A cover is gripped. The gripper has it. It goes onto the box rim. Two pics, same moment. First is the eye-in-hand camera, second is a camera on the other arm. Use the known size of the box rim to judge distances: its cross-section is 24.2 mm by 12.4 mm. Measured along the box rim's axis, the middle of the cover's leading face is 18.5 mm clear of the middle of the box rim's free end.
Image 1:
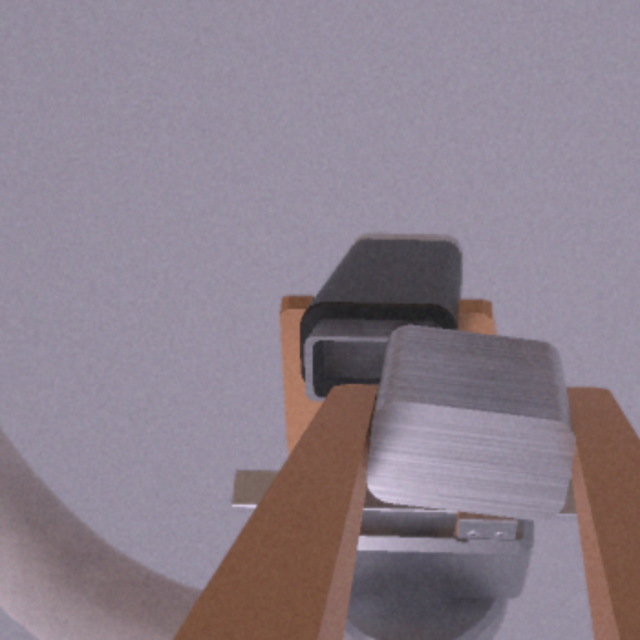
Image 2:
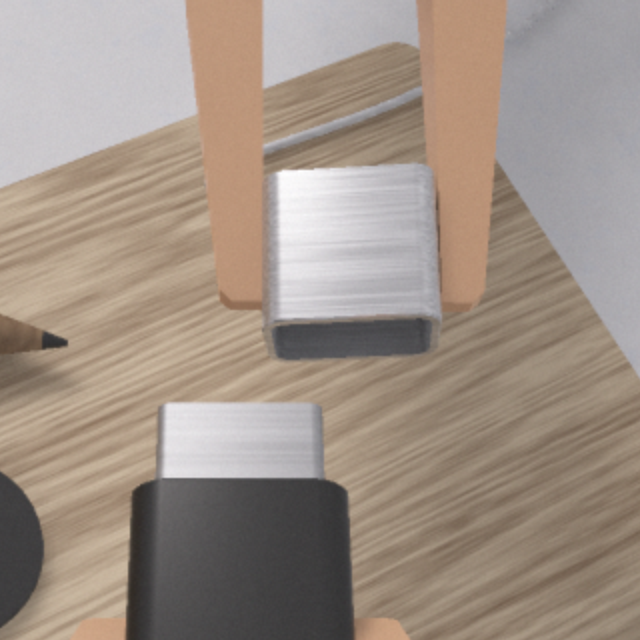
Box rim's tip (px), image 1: [371, 370]
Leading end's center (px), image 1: [470, 377]
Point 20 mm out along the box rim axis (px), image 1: [359, 404]
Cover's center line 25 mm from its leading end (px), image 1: [470, 457]
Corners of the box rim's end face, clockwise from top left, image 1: [304, 335], [438, 338], [437, 404], [305, 401]
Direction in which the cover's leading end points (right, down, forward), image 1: [0.03, -0.39, 0.92]
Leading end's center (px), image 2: [351, 340]
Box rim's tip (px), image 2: [240, 424]
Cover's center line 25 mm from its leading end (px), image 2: [348, 201]
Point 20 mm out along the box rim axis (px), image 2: [240, 315]
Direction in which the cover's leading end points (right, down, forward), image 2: [0.00, 0.97, -0.25]
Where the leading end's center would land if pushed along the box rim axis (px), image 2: [356, 440]
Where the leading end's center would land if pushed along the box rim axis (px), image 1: [471, 348]

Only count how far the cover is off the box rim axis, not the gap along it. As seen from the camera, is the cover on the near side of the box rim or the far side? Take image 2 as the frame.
far

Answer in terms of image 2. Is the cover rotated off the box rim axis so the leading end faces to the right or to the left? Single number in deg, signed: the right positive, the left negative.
-1

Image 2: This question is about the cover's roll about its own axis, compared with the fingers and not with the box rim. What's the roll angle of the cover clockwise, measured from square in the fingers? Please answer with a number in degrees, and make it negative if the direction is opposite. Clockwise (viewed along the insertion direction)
7

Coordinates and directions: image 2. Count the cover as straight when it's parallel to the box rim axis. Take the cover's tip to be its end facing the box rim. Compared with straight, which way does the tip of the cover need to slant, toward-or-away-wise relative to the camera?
Toward the camera

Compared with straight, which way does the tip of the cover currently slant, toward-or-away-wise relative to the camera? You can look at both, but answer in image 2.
Away from the camera

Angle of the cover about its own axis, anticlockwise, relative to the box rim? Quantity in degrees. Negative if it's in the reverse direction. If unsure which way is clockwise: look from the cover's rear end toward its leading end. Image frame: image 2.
-6
